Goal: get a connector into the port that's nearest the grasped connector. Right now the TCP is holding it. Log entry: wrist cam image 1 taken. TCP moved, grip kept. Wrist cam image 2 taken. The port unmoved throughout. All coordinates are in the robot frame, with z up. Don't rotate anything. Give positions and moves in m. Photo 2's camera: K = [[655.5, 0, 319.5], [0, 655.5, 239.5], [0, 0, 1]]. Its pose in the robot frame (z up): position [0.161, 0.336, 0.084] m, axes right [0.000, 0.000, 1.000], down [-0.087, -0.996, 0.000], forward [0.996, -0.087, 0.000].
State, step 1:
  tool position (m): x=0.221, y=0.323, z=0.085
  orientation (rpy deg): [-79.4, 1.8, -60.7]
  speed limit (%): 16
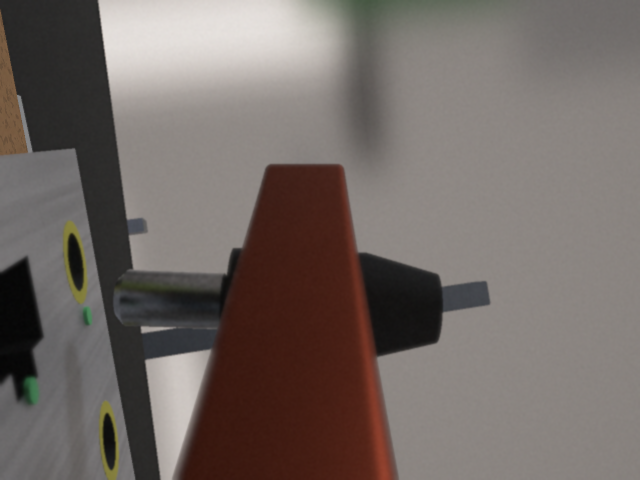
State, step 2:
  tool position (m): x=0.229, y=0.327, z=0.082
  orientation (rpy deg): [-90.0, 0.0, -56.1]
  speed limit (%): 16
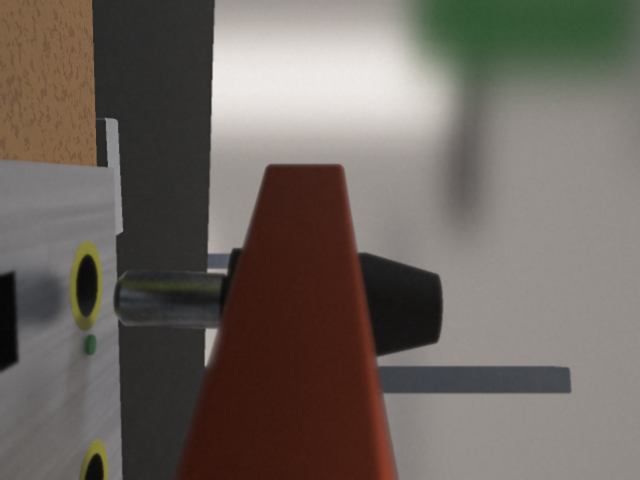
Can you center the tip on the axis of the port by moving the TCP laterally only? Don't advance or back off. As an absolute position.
x=0.229, y=0.328, z=0.082

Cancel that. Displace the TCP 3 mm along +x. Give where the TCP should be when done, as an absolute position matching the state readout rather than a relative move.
x=0.232, y=0.327, z=0.082
